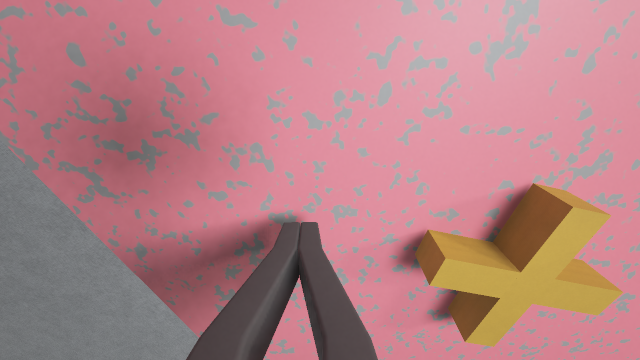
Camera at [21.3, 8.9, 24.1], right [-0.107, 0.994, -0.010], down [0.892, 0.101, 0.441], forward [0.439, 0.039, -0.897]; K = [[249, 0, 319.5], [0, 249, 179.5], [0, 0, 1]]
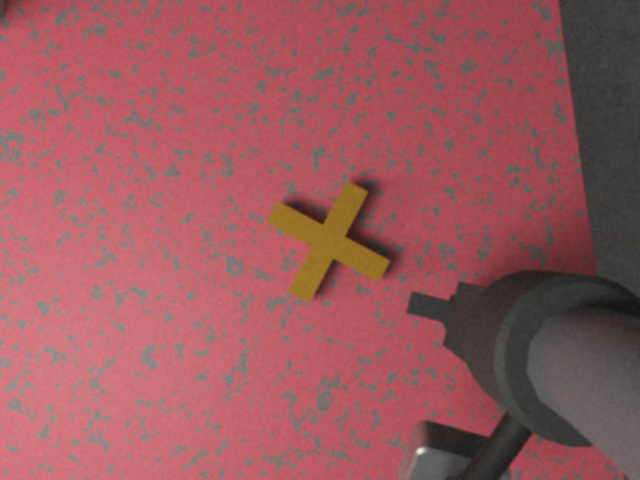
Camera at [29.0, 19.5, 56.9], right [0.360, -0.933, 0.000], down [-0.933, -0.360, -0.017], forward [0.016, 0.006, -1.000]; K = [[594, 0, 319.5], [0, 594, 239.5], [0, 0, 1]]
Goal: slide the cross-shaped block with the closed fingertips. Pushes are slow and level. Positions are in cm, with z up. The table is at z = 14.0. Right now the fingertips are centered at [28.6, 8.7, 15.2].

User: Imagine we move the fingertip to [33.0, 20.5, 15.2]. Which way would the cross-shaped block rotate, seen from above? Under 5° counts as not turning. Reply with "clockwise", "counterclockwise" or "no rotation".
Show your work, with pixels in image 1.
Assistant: The push goes from [301, 237] to [511, 321].
In image 1, it goes mostly right.
The center of mass is at [511, 271]. Projected to the push's height, it's at [514, 275].
The push's line passes below the center of mass.
Pushing right, below the center of mass, turns it counterclockwise.
Answer: counterclockwise
